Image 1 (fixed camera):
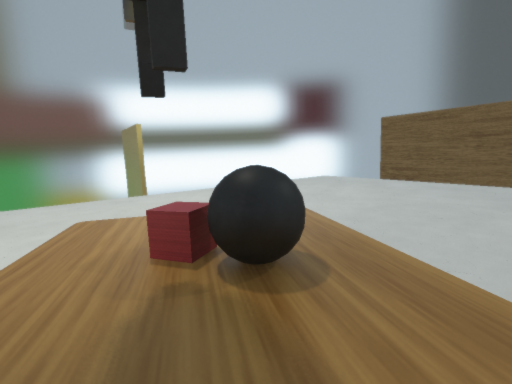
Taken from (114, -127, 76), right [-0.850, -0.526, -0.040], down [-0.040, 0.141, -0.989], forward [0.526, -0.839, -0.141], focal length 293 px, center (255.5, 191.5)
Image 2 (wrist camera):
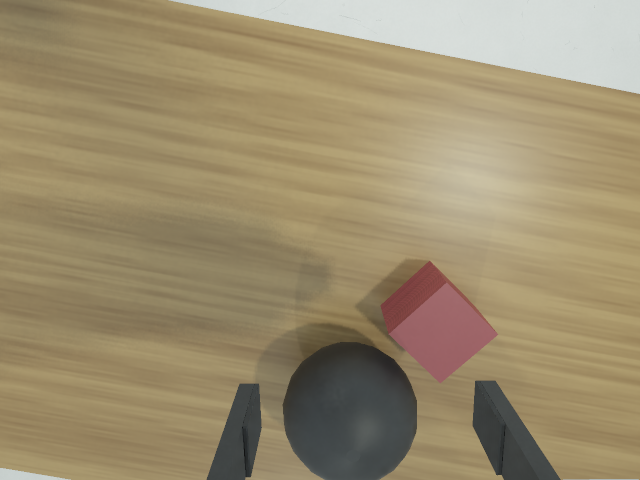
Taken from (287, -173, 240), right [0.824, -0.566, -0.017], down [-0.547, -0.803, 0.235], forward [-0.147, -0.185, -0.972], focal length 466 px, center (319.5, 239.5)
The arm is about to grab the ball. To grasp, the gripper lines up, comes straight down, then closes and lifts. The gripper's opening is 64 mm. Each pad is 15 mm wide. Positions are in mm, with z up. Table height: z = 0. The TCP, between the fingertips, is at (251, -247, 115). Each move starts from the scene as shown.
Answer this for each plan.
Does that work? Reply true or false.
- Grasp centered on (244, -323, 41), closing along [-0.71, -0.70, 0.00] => false
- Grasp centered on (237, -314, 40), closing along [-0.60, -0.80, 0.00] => false
